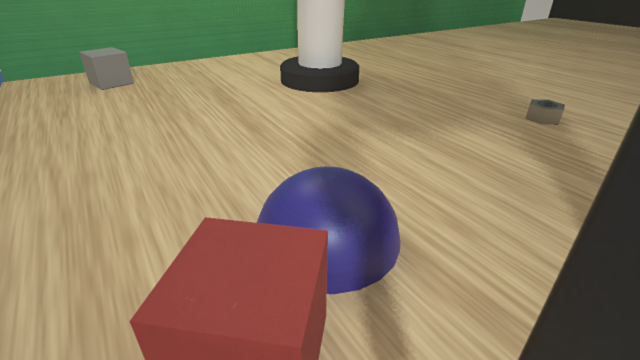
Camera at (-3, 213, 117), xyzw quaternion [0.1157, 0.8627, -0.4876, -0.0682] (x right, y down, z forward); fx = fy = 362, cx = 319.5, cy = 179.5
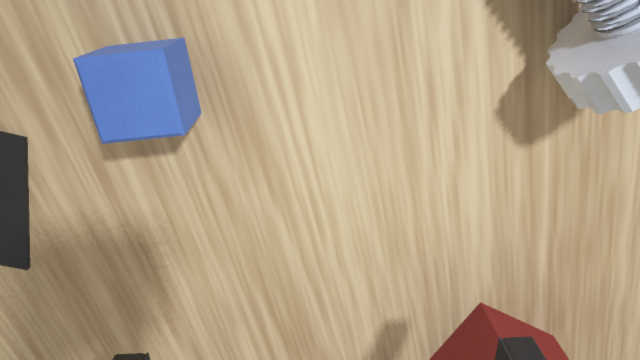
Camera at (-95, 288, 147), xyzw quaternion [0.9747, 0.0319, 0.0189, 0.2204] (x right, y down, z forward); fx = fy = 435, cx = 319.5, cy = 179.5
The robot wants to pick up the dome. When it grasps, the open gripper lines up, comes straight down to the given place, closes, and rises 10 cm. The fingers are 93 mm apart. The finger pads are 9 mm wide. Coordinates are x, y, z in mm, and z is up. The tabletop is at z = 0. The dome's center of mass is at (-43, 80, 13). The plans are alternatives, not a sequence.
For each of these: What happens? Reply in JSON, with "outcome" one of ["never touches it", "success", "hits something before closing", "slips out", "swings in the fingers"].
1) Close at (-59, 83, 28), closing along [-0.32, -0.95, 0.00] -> {"outcome": "slips out"}
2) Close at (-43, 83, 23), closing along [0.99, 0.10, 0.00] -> {"outcome": "slips out"}
